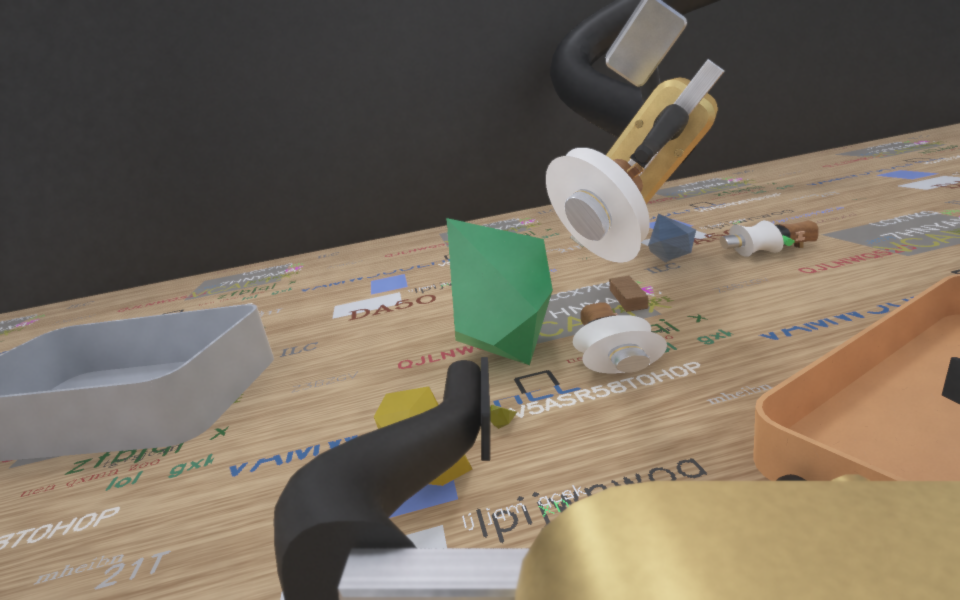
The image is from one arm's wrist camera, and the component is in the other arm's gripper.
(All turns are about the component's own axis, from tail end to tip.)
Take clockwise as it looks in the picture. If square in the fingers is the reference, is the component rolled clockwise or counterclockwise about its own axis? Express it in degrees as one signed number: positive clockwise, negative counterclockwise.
14
